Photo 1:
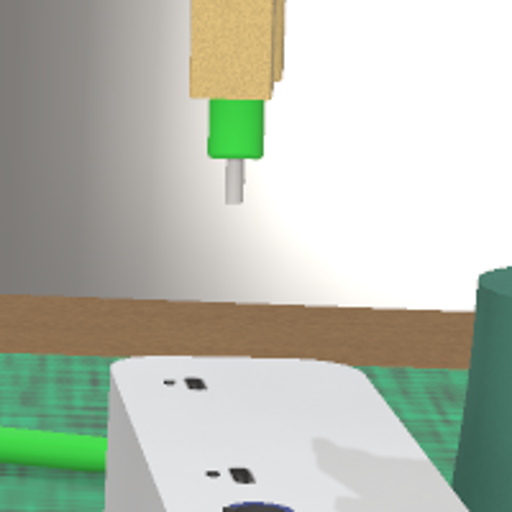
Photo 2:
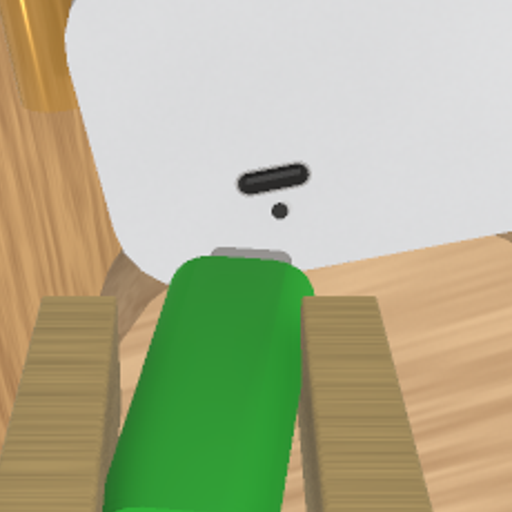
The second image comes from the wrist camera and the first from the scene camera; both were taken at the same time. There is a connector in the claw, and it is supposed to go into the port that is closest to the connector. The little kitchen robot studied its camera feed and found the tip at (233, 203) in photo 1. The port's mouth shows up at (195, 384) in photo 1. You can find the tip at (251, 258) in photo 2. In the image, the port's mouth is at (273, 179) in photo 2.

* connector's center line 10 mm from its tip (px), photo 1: (236, 139)
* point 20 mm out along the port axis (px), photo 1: (201, 261)
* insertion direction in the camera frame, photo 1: [-0.04, 0.95, 0.30]
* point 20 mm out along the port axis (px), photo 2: (279, 255)
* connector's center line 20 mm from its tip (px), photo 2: (225, 365)
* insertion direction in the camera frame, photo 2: [0.01, -0.54, 0.84]
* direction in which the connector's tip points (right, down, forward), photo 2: [0.14, -0.56, 0.82]
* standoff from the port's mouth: 29 mm
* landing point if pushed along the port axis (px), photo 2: (246, 145)
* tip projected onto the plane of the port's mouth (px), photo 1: (224, 381)
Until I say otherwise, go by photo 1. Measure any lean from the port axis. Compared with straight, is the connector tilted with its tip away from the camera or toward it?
It's tilted with its tip toward the camera.
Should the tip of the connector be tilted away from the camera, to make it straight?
Yes
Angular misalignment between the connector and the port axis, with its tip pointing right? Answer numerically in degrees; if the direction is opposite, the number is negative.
1
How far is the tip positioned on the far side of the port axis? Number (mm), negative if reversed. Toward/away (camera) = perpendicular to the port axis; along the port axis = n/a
3
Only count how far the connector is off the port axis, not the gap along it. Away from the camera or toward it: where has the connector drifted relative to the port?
Away from it
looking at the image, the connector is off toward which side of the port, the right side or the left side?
the right side
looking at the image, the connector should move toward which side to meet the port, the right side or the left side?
the left side
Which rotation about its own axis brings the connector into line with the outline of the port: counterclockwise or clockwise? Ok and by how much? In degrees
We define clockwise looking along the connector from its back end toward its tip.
12° counterclockwise
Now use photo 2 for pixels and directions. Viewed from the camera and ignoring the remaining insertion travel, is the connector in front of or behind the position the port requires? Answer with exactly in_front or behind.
in_front
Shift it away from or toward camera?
Away
